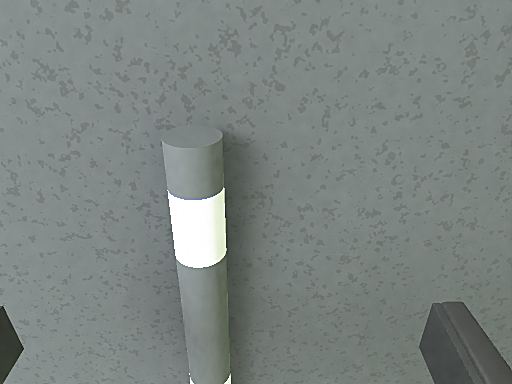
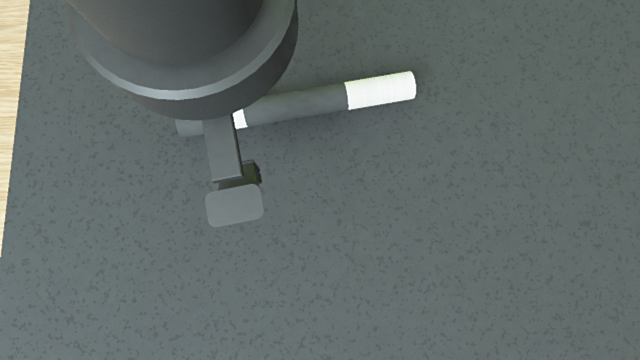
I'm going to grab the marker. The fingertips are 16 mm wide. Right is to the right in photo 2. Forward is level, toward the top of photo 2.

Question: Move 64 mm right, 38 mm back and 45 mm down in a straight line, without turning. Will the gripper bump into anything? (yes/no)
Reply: yes
